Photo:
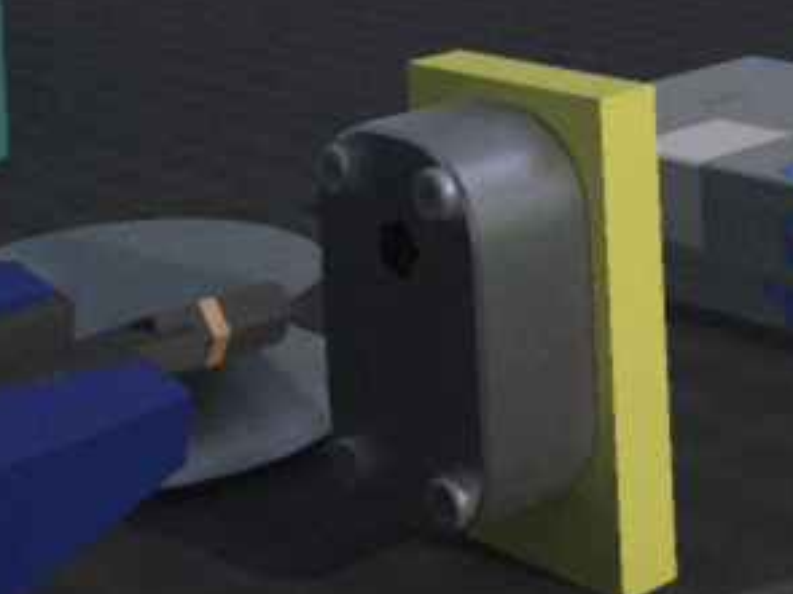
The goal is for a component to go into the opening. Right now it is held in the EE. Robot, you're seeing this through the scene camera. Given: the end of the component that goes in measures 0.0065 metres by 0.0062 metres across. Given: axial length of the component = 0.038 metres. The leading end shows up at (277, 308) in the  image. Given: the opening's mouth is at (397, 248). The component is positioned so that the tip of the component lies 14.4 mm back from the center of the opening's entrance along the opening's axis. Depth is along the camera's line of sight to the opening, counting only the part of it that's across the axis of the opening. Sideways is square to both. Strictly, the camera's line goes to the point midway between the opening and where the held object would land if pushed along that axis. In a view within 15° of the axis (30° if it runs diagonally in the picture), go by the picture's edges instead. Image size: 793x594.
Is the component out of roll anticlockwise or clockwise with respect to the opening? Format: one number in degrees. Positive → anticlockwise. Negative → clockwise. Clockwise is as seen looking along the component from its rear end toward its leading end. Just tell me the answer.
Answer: 6.1
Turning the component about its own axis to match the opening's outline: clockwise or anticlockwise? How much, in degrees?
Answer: clockwise, 6.1°
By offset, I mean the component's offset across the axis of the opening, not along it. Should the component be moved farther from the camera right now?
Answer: No
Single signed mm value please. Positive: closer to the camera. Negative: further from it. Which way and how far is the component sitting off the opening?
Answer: -3.7
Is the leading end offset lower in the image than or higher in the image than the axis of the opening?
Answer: lower
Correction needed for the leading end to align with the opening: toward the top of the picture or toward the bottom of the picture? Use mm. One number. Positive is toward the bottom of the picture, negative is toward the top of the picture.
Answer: -2.2
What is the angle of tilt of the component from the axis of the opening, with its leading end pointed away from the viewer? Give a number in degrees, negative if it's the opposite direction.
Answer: 0.0
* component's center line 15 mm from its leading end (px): (156, 345)
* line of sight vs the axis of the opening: 52.5°
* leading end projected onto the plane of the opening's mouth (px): (383, 275)
